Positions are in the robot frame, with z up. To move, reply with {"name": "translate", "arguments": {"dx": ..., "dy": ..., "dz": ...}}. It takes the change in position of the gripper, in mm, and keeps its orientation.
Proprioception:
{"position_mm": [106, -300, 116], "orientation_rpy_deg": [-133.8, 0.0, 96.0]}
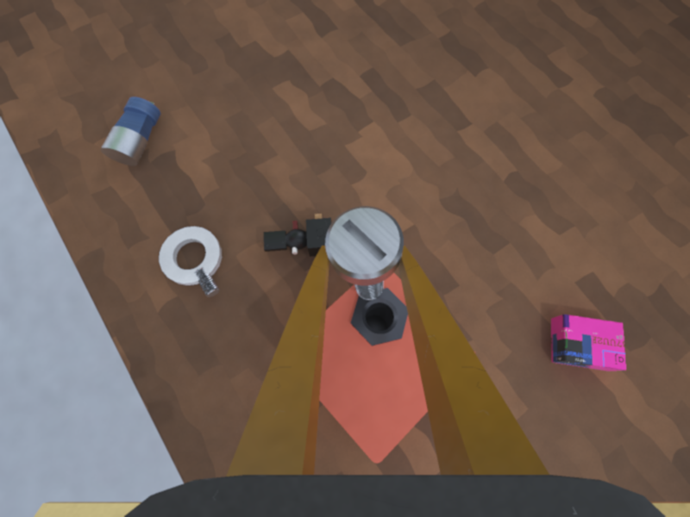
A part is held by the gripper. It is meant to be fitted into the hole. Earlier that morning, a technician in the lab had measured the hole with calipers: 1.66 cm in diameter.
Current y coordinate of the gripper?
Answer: -300
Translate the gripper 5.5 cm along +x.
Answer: {"name": "translate", "arguments": {"dx": 55, "dy": 0, "dz": 0}}
